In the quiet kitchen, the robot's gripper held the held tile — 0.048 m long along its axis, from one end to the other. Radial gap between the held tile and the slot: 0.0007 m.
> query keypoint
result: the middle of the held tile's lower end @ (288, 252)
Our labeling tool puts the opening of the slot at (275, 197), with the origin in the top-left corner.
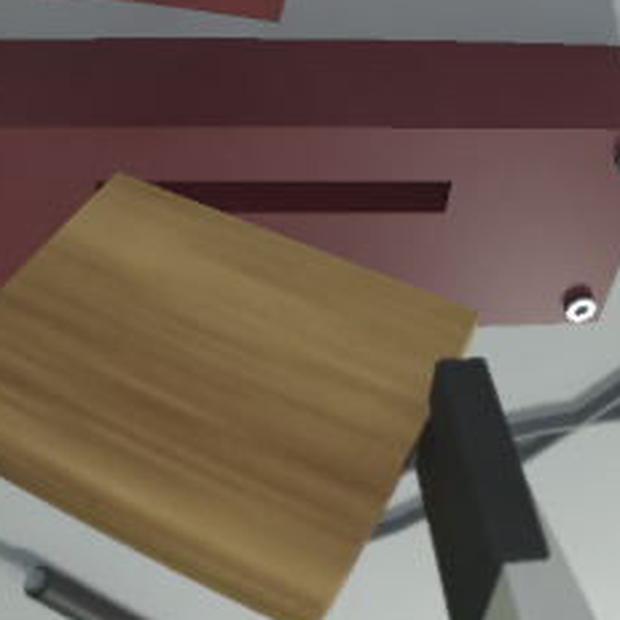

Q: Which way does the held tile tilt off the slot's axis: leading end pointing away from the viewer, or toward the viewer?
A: away
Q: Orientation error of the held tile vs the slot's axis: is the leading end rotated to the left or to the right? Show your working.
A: Leading end at (288, 252)
30 mm back along its center line: (175, 403)
If it were straight, that would be at (307, 432)
The difference has a component of 129.4 px to the left
At about 8.56 px/mm, that's 129.4 / 8.56 = 15.1 mm
Its back end leans asin(15.1 / 30) = 30° that way, so its leading end points to the right
Answer: right
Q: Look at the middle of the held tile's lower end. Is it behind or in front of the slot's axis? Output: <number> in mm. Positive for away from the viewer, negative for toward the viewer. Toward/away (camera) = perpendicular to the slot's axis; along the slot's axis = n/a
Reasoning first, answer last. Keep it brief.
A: Leading end at (288, 252), slot at (275, 197)
Gap along the axis ≈ 21.1 mm
Pushed straight in, it lands at (277, 153)
Its miss has a component of 43.5 px toward the viewer
Scale that way ≈ 4.92 px/mm
Offset = 43.5 / 4.92 = 8.8 mm
Answer: -8.8
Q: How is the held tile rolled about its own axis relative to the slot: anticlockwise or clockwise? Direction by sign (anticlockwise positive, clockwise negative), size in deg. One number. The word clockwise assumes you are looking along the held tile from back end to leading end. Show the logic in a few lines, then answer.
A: Across its leading end, its midline runs from (119, 185) to (476, 325)
Matched to the slot, that would run from (119, 185) to (476, 325)
So it's rolled about 0°
Answer: 0
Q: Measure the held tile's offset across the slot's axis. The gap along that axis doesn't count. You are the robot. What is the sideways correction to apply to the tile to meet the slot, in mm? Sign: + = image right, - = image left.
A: -1.1 mm
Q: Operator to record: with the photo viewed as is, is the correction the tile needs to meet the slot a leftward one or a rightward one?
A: Leftward
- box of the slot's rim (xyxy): [94, 180, 452, 213]
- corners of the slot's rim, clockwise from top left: (94, 181), (452, 180), (445, 212), (96, 213)
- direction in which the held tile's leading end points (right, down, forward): [0.51, -0.54, 0.67]
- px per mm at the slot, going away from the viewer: 4.7
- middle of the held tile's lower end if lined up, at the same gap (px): (285, 296)
